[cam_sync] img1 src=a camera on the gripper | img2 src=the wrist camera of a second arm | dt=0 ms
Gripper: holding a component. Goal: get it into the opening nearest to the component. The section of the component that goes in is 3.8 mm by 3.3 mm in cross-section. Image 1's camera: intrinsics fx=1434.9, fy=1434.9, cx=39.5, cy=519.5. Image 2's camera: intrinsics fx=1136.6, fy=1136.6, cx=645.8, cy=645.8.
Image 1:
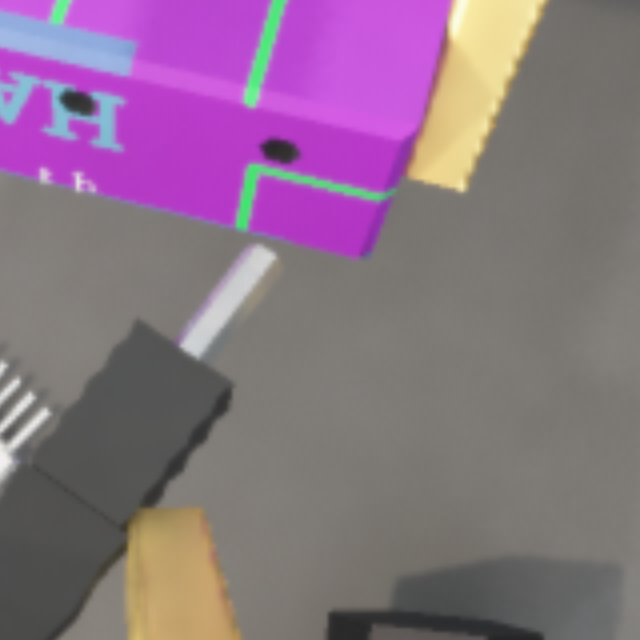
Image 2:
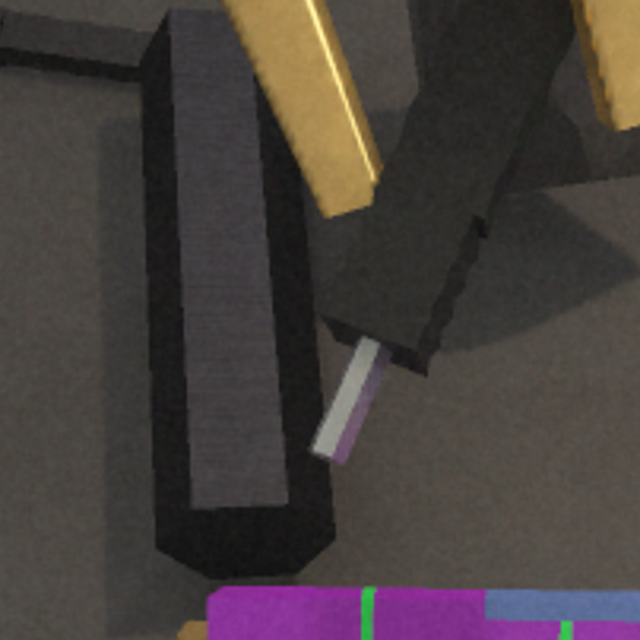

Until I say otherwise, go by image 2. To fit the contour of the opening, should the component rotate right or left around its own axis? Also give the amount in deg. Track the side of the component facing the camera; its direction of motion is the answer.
Unclear from this view: probably between 10° left and 27° right. A closer look or another angle would help.

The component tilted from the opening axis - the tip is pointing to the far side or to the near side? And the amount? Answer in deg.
near side, 1°

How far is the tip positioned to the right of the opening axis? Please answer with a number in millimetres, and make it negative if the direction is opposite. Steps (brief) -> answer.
Tip at (326, 458), opening at (345, 589)
Gap along the axis ≈ 12.5 mm
Pushed straight in, it lands at (324, 588)
Its miss has a component of 21.2 px left
Scale that way ≈ 10.66 px/mm
Offset = 21.2 / 10.66 = 2.0 mm
So: -2.0

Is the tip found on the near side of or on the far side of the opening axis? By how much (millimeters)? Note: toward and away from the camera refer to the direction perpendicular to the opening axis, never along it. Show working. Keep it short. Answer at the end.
Image 2: tip at (326, 458), opening at (345, 589)
Image 1: tip at (266, 257), opening at (280, 151)
Let g be the gap along the axis, d the offset away from image 2's camera, and s the offset to the right in image 2
s ≈ -2.0 mm
In image 2 it looks 12.6 mm out along the axis: 1.0 g - 0.04 d = 12.6
In image 1 it looks 8.8 mm out along the axis: 0.83 g + 0.55 d + 0.15 s = 8.8
Solving: g = 12.5 mm, d = -2.3 mm
So: near side, 2.3 mm
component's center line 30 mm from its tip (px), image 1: (56, 531)
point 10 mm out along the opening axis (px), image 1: (253, 244)
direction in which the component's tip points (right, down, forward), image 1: [0.60, -0.78, 0.15]
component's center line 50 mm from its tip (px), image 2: (521, 9)
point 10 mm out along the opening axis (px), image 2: (346, 488)
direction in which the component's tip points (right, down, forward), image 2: [-0.36, 0.93, -0.11]
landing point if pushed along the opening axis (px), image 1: (299, 137)

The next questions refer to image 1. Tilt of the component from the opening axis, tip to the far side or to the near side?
near side

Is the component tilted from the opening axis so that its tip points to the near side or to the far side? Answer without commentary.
near side
